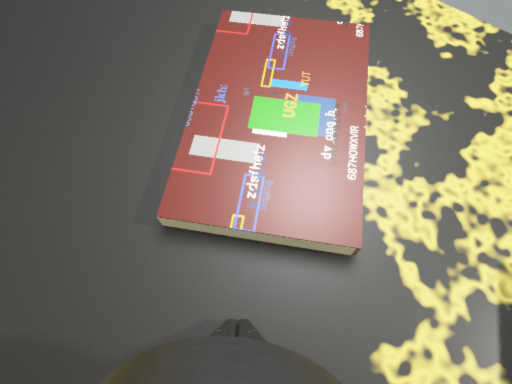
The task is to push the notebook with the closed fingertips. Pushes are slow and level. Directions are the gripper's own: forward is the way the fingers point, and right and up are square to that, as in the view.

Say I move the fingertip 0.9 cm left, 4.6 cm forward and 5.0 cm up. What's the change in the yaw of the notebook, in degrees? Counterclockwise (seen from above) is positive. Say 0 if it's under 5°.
-7

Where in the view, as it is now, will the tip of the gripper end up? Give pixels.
(224, 183)

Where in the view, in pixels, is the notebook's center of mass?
(278, 113)

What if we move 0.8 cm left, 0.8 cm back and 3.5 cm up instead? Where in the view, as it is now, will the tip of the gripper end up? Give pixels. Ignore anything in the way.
(214, 259)
